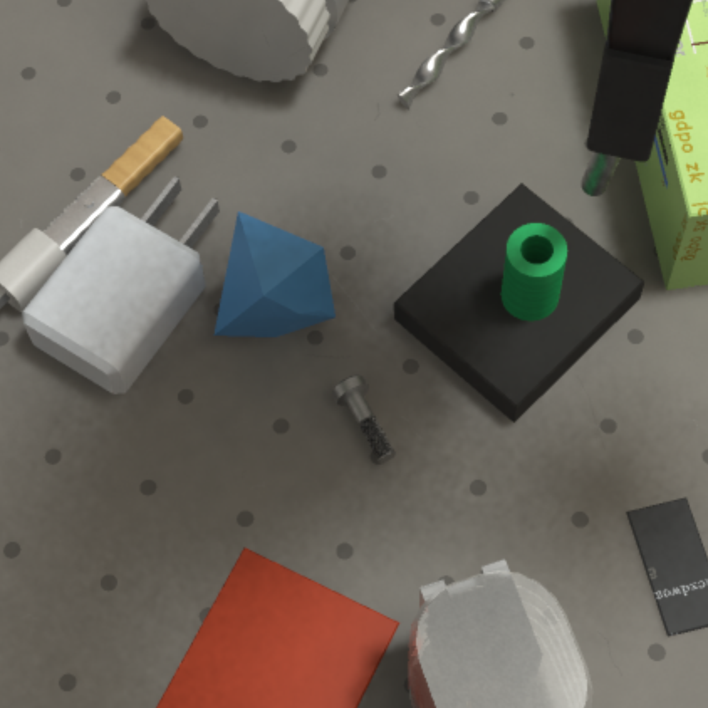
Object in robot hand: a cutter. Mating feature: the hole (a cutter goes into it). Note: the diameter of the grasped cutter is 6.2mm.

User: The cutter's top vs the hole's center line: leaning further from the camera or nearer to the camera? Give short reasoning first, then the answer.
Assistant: If it were straight, the cutter would be seen about 30° from end-on
It's seen about 19° from end-on
Its top leans 30 - 19 = 11° nearer to the camera, so its leading end points further from the camera
So: nearer
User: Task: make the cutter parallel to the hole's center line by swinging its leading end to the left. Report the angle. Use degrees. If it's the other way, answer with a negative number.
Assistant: -4
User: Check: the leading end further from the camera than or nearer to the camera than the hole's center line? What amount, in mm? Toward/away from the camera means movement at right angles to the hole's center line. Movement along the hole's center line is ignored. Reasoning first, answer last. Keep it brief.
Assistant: Leading end at (593, 184), hole at (536, 249)
Gap along the axis ≈ 19.6 mm
Pushed straight in, it lands at (585, 224)
Its miss has a component of 33.2 px further from the camera
Scale that way ≈ 3.55 px/mm
Offset = 33.2 / 3.55 = 9.4 mm
So: further, 9.4 mm
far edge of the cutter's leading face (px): (595, 174)
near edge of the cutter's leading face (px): (591, 194)
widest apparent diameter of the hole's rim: 33 px
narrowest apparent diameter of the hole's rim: 29 px
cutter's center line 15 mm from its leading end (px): (602, 165)
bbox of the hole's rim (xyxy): [520, 235, 553, 264]
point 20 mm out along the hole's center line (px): (542, 210)
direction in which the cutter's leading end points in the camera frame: [0.03, 0.22, 0.98]
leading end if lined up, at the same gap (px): (542, 211)
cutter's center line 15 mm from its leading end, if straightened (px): (600, 152)
